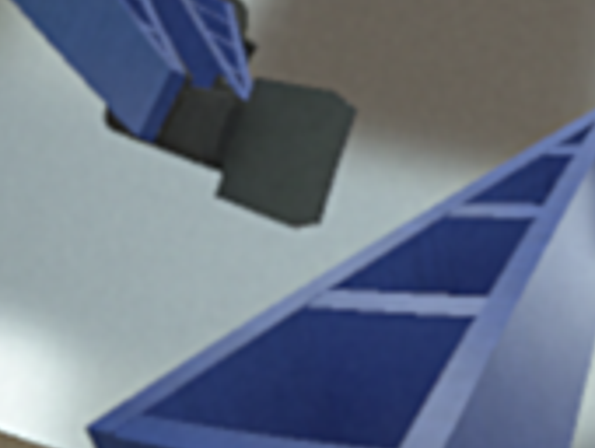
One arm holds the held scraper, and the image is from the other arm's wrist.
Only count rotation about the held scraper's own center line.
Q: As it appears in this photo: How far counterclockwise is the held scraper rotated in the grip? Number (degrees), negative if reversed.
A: 0
